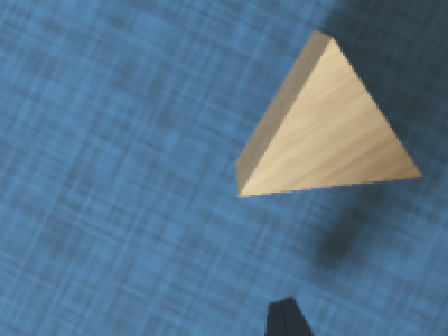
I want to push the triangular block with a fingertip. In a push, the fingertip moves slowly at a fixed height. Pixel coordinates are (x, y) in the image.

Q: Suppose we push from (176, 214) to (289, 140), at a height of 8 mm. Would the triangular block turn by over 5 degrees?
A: No.
